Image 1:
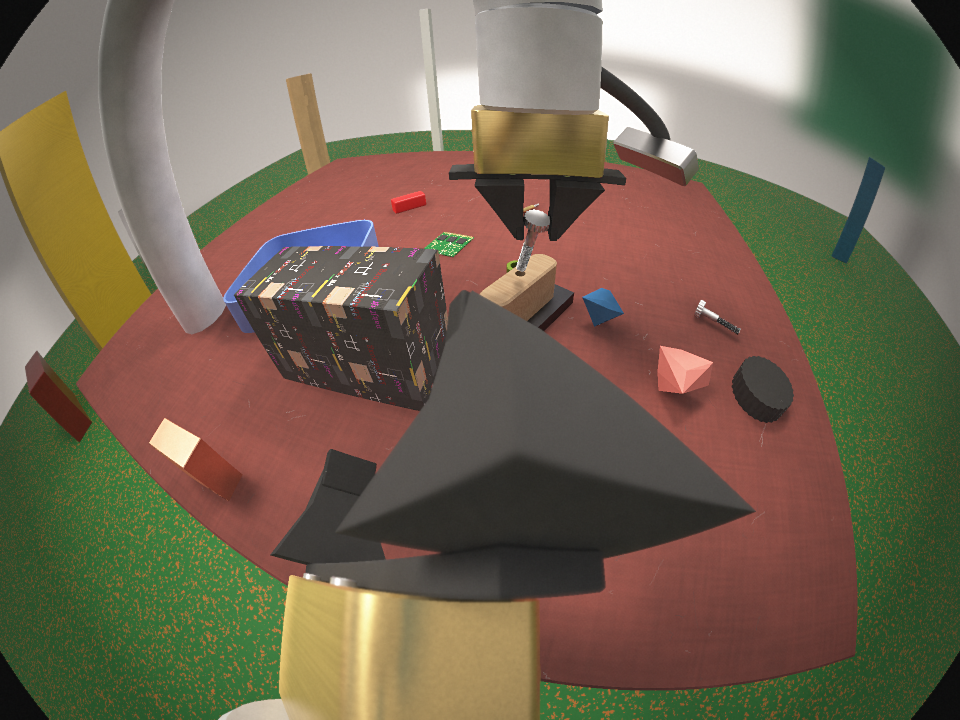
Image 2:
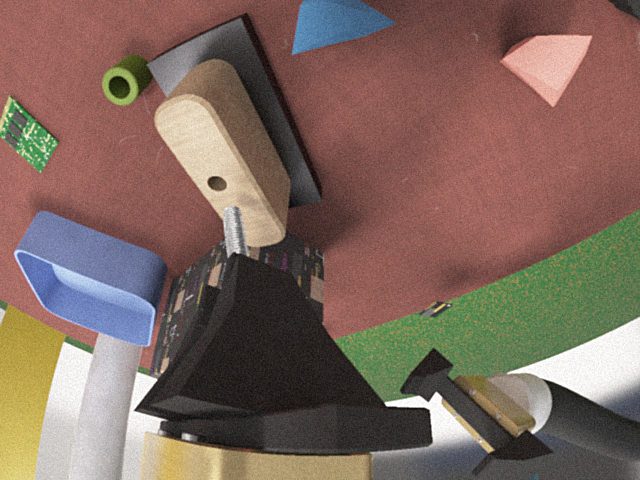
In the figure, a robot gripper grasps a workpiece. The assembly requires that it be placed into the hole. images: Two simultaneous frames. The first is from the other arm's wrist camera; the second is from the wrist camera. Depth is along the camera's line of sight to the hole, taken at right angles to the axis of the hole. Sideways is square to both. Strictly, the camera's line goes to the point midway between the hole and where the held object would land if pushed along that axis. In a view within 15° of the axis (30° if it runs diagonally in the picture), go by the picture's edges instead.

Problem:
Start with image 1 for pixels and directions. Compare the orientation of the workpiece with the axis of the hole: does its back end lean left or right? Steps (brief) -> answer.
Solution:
Tip at (521, 268)
50 mm back along its center line: (537, 219)
If it were straight, that would be at (522, 210)
The difference has a component of 14.8 px right
At about 1.42 px/mm, that's 14.8 / 1.42 = 10.4 mm
Its back end leans asin(10.4 / 50) = 12° that way, so its tip points left
So: Right
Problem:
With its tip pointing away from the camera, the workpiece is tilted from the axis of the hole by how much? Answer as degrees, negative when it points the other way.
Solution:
12
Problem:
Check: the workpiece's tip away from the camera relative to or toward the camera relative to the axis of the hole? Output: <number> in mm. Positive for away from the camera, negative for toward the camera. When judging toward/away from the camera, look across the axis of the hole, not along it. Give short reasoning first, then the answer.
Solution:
Image 1: tip at (521, 268), hole at (520, 273)
Image 2: tip at (231, 212), hole at (217, 183)
Let g be the gap along the axis, d the offset away from image 1's camera, and s the offset to the right in image 1
s ≈ 0.4 mm
In image 1 it looks 4.2 mm out along the axis: 0.83 g + 0.55 d = 4.2
In image 2 it looks 9.6 mm across the axis (right is positive): -0.98 d + 0.19 s = 9.6
Solving: g = 11.5 mm, d = -9.7 mm
So: -9.7
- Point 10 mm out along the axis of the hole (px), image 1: (520, 263)
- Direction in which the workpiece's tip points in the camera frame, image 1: [-0.14, 0.48, 0.87]
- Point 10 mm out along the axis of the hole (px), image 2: (211, 200)
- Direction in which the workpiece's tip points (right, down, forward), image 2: [-0.28, -0.72, 0.64]
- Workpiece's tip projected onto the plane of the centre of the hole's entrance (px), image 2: (237, 193)
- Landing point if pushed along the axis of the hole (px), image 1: (520, 279)
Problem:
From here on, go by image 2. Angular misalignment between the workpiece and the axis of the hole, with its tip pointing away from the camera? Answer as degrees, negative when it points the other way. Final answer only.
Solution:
9
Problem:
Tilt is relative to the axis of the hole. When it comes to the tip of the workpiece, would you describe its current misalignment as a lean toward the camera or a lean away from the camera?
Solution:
Away
